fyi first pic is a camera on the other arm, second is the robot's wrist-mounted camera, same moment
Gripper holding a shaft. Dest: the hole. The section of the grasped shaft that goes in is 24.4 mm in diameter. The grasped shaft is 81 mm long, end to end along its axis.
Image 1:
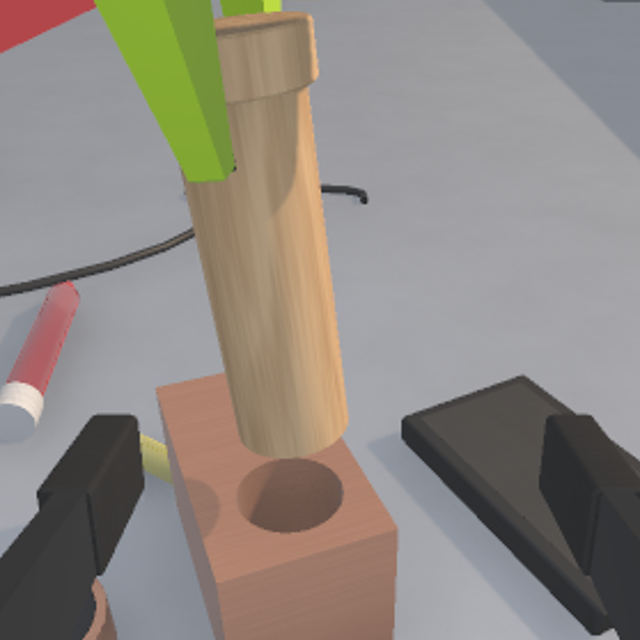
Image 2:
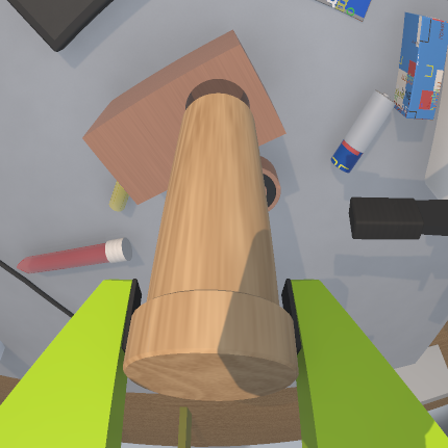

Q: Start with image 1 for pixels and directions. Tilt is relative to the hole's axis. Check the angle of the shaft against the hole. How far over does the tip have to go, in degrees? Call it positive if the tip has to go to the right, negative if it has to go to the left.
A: -5°
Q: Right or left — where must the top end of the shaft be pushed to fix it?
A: It must be pushed to the right.
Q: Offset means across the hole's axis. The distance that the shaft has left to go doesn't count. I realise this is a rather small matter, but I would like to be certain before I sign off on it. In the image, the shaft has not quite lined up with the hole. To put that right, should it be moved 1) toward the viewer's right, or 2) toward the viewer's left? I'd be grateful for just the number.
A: 2
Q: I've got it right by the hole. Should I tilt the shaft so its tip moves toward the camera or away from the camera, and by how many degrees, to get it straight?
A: Tip away from the camera, 3°
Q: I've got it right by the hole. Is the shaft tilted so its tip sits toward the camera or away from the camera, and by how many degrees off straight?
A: Tip toward the camera, 3°
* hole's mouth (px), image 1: [289, 493]
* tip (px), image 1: [293, 423]
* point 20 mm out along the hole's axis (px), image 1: [285, 426]
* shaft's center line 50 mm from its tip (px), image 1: [256, 205]
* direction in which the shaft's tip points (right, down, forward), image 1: [0.11, 0.85, 0.52]
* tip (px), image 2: [218, 126]
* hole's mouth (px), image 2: [217, 109]
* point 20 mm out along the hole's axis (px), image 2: [218, 130]
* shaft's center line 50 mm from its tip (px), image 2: [214, 241]
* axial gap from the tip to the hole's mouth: 21 mm
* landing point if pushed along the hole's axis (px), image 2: [217, 105]
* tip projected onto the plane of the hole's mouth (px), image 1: [297, 493]
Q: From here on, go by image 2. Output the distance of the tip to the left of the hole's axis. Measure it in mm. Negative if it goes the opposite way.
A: 0
